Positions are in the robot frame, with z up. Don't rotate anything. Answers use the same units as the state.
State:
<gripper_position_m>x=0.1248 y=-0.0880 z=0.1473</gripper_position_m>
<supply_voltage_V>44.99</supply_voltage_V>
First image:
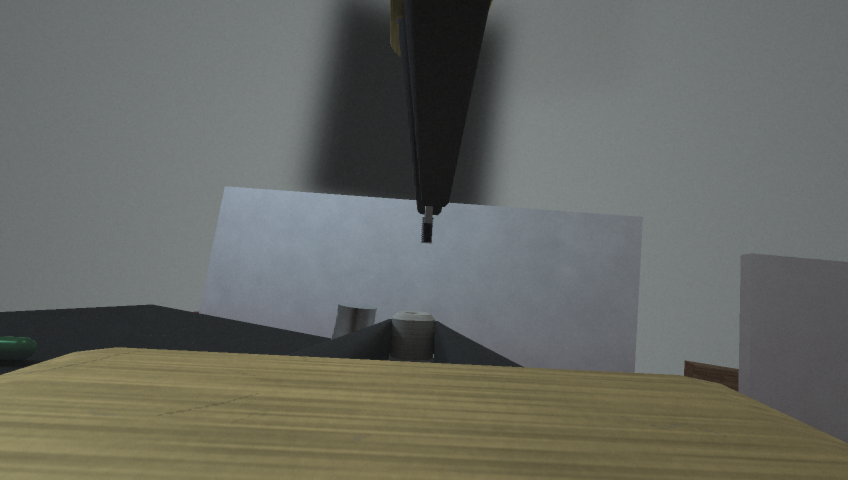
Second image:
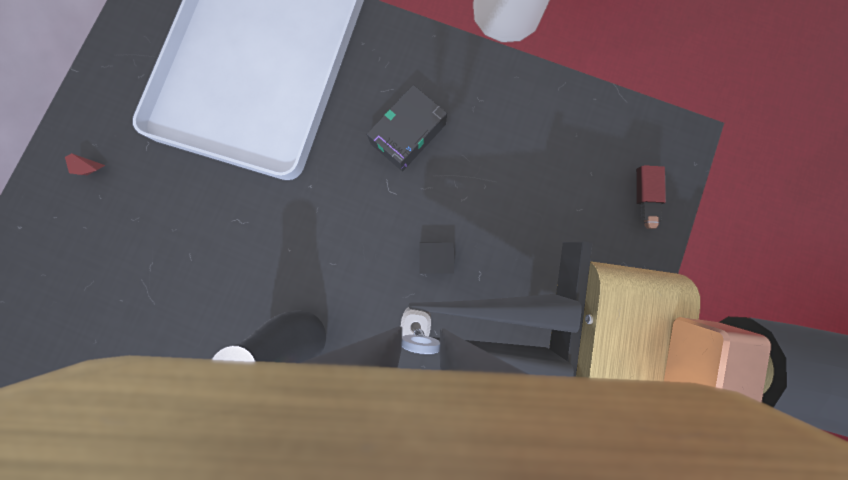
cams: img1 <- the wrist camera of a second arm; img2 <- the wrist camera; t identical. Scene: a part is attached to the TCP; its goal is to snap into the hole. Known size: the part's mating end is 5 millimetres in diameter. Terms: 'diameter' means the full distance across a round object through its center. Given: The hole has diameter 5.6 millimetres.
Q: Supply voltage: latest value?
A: 44.99 V
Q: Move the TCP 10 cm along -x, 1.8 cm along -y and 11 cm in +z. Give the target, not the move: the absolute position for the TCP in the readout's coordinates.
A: x=0.0248 y=-0.1060 z=0.2573
